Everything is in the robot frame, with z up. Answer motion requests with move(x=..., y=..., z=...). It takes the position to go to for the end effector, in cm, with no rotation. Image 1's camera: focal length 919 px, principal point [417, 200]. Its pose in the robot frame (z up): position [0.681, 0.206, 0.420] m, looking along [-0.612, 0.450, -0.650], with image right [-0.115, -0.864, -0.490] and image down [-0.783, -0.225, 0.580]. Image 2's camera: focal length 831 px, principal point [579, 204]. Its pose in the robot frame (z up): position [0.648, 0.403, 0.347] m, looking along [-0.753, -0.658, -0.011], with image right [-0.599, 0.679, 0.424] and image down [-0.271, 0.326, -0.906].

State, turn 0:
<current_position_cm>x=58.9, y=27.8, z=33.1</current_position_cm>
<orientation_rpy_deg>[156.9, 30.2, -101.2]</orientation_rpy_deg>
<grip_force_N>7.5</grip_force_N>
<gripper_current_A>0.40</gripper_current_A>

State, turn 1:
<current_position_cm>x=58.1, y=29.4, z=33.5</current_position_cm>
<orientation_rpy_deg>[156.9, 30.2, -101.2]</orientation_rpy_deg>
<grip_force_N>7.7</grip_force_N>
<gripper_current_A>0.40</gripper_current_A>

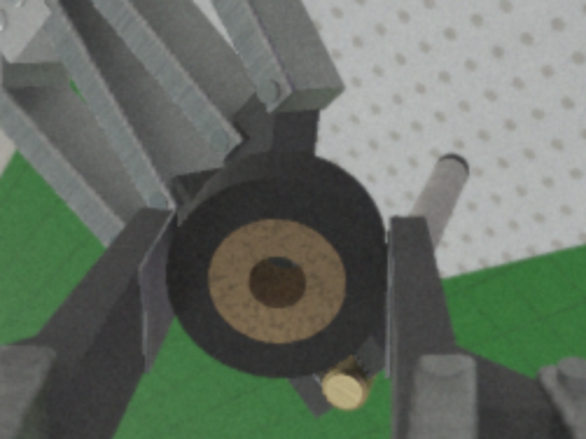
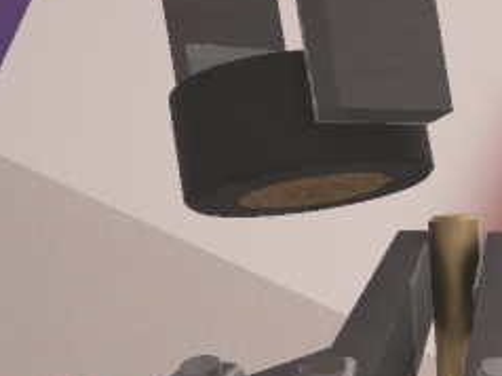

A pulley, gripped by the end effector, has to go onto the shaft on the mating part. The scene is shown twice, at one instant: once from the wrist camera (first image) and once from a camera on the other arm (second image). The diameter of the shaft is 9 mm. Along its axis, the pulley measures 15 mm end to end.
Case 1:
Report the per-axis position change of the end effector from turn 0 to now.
x=-0.8, y=1.6, z=0.4
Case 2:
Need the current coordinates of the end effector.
x=58.1, y=29.4, z=33.5
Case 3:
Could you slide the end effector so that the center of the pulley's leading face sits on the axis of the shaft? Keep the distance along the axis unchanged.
move(x=55.0, y=28.5, z=34.3)
